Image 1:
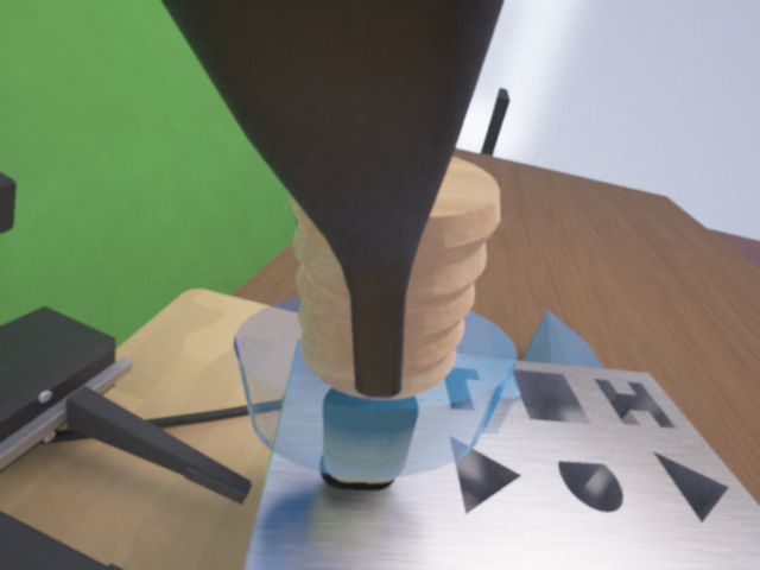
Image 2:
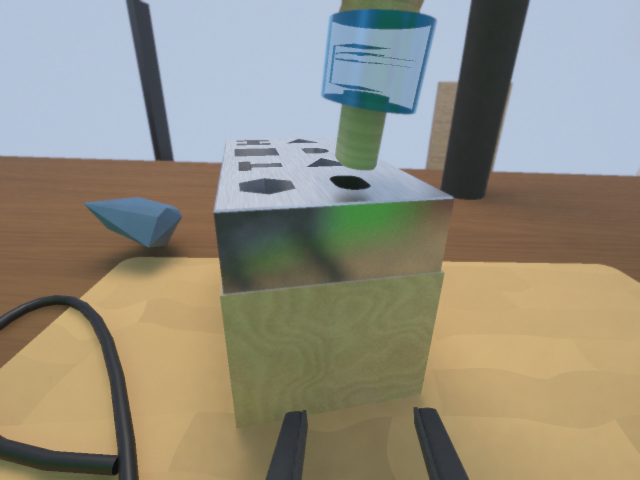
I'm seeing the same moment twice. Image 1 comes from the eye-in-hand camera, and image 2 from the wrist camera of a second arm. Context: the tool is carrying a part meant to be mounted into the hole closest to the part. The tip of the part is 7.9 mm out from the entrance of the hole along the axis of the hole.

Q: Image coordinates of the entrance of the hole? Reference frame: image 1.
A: [358, 466]
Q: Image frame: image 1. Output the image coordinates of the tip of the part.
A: [364, 457]
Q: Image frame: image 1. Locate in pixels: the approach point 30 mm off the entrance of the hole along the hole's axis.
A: [373, 401]
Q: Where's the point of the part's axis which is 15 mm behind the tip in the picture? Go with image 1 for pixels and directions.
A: [368, 429]
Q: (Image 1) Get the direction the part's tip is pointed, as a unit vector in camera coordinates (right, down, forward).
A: [-0.09, 0.79, 0.61]
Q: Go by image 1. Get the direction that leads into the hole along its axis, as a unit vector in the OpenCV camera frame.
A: [-0.16, 0.83, 0.54]
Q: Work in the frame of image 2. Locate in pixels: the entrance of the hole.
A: [349, 182]
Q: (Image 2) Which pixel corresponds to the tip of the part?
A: [354, 162]
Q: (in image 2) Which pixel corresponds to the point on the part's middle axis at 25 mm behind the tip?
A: [365, 96]
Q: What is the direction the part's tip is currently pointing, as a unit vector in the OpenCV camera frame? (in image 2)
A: [-0.11, 0.88, 0.46]
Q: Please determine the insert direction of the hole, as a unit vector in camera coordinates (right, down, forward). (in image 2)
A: [-0.01, 0.91, 0.42]
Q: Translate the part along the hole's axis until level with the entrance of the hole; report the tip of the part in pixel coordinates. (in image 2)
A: [353, 181]
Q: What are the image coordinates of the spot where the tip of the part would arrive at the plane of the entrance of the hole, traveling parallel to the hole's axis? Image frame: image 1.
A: [361, 472]
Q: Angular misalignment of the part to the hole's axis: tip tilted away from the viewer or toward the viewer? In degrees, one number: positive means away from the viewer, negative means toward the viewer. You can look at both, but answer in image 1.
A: 5.6
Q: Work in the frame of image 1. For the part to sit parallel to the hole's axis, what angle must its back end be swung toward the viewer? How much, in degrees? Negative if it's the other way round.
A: -5.6
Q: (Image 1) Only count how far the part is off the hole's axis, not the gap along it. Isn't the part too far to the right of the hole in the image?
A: Yes
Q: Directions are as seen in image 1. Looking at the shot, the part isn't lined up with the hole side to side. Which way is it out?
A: Right
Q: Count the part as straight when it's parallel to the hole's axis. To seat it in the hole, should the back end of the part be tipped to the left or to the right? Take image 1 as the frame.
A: right
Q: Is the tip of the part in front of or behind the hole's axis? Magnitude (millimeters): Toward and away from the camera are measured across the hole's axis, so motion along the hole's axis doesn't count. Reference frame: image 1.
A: in front, 1.8 mm
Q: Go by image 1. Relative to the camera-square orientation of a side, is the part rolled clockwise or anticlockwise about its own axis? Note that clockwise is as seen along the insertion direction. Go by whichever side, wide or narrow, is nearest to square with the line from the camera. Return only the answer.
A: anticlockwise
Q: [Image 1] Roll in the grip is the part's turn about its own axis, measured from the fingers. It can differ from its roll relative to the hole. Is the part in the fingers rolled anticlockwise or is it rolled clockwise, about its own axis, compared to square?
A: anticlockwise
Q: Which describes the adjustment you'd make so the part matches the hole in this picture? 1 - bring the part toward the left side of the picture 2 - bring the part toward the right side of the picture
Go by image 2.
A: 1
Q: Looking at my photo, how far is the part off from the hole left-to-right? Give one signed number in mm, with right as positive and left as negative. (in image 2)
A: +1.7 mm
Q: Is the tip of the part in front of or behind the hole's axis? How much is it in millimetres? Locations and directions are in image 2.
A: behind, 1.4 mm
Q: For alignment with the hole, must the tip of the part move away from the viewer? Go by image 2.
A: no
